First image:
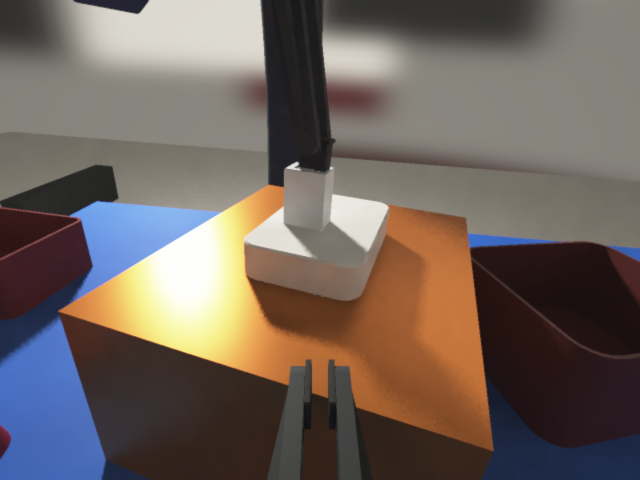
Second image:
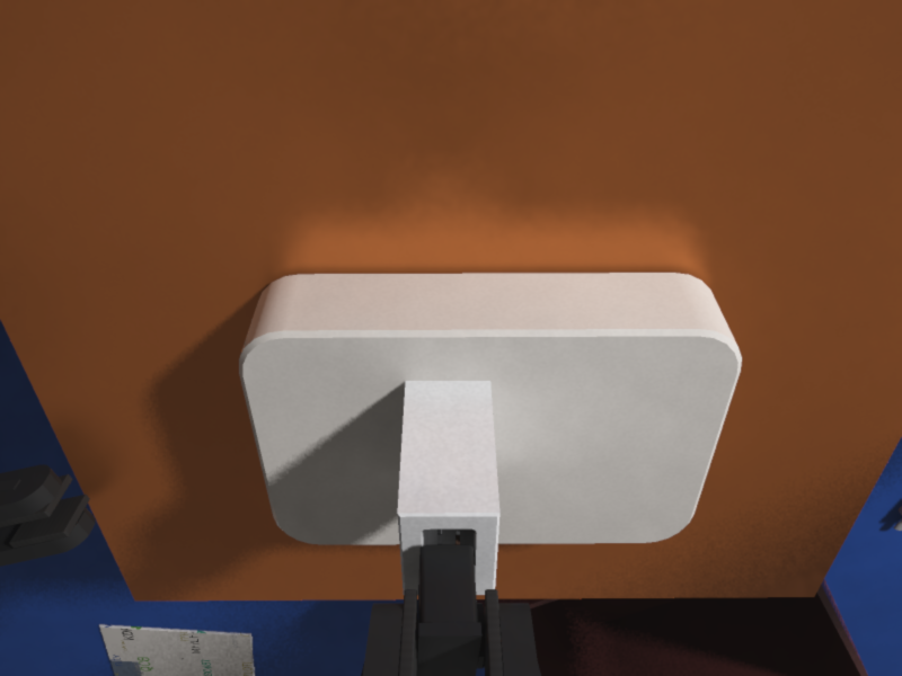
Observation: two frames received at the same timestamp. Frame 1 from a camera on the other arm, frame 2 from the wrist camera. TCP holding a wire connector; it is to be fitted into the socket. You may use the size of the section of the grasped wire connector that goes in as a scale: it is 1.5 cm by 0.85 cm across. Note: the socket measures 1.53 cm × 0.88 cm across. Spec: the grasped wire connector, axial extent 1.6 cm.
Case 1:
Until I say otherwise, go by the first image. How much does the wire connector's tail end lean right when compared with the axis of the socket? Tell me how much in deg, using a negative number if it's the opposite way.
2.6
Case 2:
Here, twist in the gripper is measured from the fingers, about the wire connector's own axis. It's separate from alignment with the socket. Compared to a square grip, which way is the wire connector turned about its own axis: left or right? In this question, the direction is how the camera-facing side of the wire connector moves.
Left
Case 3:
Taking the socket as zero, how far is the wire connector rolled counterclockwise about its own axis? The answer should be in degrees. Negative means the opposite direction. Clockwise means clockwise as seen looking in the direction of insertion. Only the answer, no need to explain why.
-2.8
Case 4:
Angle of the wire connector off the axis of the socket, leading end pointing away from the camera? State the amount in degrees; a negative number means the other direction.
-0.7
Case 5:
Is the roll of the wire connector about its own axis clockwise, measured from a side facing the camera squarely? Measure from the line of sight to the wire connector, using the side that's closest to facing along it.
Yes
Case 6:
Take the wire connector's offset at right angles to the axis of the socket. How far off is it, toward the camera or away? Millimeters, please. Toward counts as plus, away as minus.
+1.5 mm
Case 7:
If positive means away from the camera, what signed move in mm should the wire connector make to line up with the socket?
+1.5 mm
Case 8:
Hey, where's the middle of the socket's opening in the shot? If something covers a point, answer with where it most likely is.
(309, 167)
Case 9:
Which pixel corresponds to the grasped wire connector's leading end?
(314, 167)
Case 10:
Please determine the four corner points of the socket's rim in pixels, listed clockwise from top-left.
(293, 167), (299, 164), (326, 168), (321, 172)
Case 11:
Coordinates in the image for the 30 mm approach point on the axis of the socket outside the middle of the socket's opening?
(313, 107)
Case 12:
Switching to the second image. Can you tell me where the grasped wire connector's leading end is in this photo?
(444, 569)
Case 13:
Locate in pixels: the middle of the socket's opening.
(448, 558)
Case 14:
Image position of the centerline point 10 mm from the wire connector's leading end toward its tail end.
(446, 627)
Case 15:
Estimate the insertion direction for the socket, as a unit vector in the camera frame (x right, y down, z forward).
[-0.01, -0.63, 0.78]
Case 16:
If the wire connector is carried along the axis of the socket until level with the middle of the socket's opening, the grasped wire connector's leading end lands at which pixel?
(444, 567)
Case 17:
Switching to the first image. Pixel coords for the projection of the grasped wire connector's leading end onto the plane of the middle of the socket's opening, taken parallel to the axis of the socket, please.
(314, 168)
